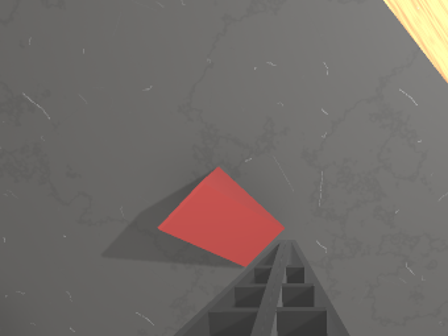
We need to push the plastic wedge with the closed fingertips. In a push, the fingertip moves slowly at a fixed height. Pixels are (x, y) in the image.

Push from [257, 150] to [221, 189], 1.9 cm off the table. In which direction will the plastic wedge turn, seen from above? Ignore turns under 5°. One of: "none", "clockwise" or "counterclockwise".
counterclockwise
